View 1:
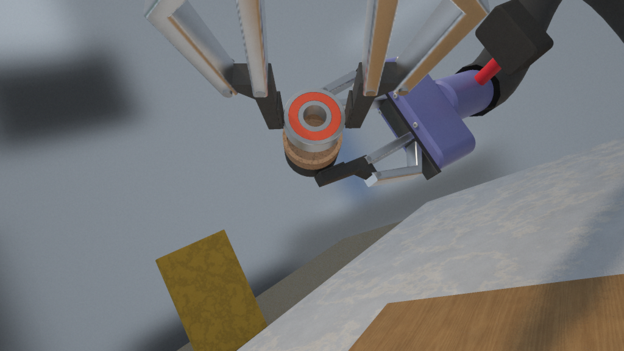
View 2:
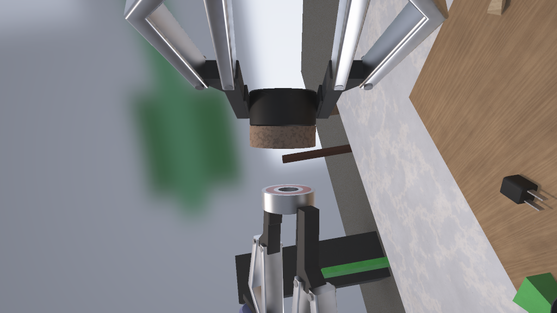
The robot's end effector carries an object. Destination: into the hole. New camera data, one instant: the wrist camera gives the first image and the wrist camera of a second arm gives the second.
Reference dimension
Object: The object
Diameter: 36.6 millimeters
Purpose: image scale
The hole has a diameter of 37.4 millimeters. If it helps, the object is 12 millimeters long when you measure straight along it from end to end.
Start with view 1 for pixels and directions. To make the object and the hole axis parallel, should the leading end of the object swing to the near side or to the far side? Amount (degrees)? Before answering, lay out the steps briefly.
Leading end at (313, 124)
10 mm back along its center line: (314, 117)
If it were straight, that would be at (313, 117)
The difference has a component of 0.0 px to the far side
At about 1.55 px/mm, that's 0.0 / 1.55 = 0.0 mm
Its rear end leans asin(0.0 / 10) = 0° that way
Answer: 0°
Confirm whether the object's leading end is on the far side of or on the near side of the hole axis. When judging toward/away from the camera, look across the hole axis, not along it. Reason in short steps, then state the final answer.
View 1: leading end at (313, 124), hole at (312, 135)
View 2: leading end at (288, 189), hole at (282, 145)
Let g be the gap along the axis, d the offset away from view 1's camera, and s the offset to the right in view 1
s ≈ -0.2 mm
In view 1 it looks 7.0 mm out along the axis: 0.38 g + 0.92 d = 7.0
In view 2 it looks 29.9 mm out along the axis: 1.0 g + 0.05 d + 0.07 s = 29.9
Solving: g = 30.2 mm, d = -4.8 mm
Answer: Near side
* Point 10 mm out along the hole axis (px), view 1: (313, 130)
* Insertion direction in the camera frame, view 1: [-0.03, 0.26, 0.96]
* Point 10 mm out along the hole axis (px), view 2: (282, 160)
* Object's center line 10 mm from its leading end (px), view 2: (288, 203)
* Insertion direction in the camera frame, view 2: [0.00, -0.99, -0.13]
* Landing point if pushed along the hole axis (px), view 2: (288, 145)
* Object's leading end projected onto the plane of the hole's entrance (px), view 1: (311, 142)
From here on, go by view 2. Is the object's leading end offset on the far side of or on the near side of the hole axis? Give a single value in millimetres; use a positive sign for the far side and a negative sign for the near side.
3.1
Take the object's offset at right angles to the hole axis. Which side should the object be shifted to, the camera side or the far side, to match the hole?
The camera side, 3.1 mm.
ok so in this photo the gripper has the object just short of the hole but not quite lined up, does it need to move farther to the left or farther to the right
farther to the left
